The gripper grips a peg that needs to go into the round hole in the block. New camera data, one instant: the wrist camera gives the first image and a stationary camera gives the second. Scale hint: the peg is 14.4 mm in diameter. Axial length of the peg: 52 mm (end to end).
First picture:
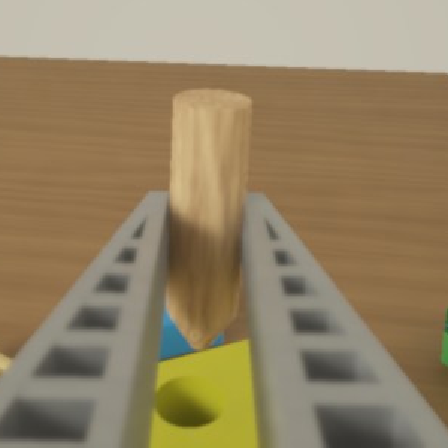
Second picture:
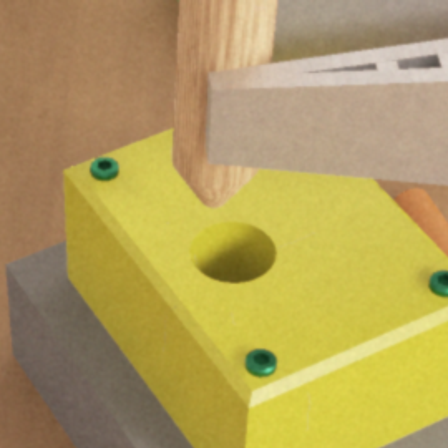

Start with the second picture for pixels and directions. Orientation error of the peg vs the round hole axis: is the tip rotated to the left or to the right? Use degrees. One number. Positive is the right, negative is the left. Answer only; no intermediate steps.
-1
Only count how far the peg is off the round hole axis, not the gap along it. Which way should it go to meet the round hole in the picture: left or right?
Right
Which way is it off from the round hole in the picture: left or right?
Left
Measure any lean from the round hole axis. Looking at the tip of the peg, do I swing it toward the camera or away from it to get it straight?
Away
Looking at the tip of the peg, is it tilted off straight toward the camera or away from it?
Toward
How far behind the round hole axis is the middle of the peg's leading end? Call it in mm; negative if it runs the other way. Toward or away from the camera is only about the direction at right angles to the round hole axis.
1.3
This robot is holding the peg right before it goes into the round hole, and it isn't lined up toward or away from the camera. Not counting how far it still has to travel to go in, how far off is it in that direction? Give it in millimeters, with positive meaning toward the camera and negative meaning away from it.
-1.3 mm
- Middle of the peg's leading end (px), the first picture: [199, 343]
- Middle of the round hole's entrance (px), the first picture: [189, 400]
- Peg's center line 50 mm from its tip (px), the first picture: [212, 110]
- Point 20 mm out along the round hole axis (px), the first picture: [189, 313]
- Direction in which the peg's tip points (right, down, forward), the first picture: [-0.04, 0.97, 0.26]
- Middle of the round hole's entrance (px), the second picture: [233, 252]
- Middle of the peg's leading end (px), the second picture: [213, 199]
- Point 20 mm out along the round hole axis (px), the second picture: [238, 164]
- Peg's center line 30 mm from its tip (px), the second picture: [224, 50]
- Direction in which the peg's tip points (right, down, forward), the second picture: [0.02, 0.67, 0.74]
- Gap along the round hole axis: 10.7 mm
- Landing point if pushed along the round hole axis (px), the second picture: [210, 245]
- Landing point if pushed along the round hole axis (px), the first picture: [199, 388]
